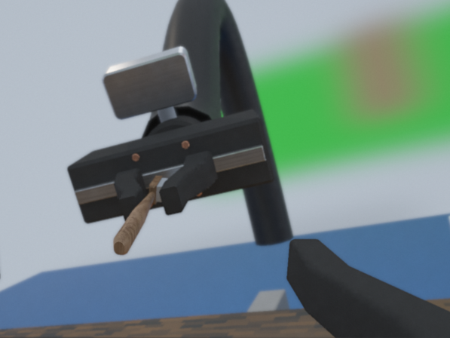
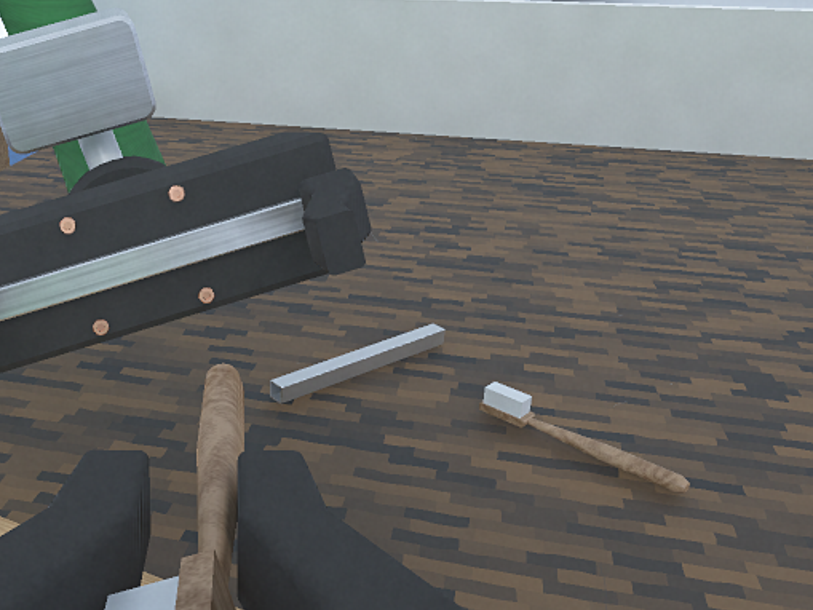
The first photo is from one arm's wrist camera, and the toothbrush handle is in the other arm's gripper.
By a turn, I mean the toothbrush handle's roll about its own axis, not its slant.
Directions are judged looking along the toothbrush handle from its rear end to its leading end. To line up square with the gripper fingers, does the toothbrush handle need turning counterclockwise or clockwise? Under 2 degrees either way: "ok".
Clockwise
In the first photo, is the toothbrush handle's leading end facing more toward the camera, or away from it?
Toward
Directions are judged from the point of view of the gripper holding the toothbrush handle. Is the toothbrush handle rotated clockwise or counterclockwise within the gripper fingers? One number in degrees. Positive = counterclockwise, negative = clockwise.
+18
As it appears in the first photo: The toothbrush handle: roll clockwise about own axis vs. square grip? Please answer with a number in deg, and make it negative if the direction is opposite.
+18
